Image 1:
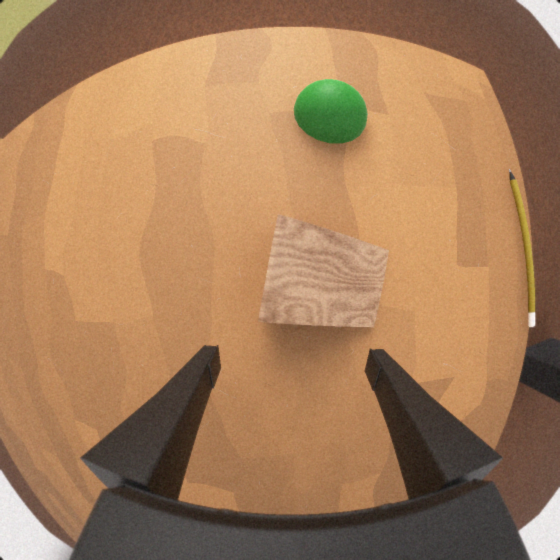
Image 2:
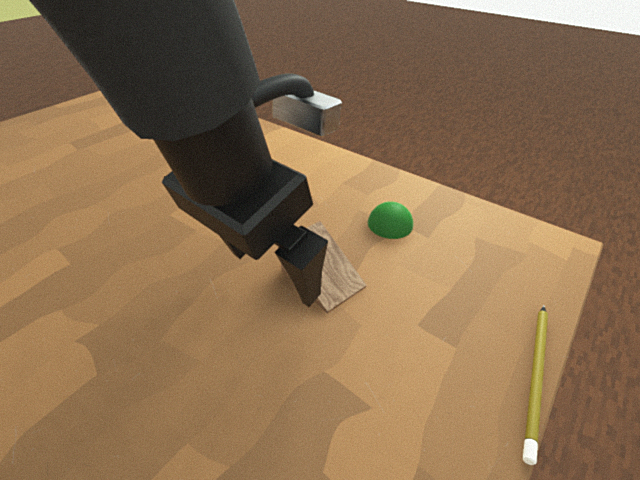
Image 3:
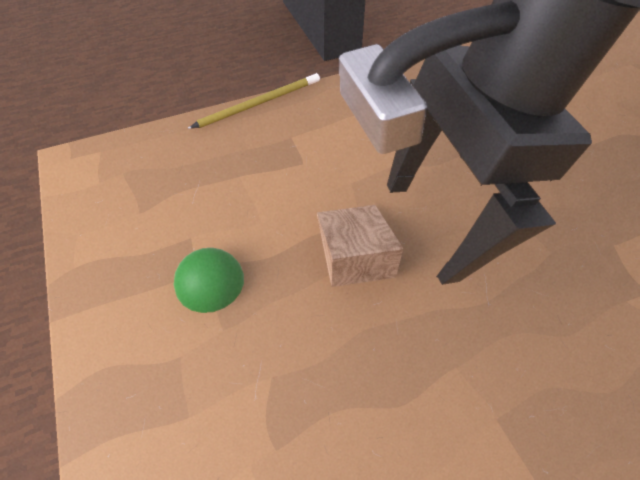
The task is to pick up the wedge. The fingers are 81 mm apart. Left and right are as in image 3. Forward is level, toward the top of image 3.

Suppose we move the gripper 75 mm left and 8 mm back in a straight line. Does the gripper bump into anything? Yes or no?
No
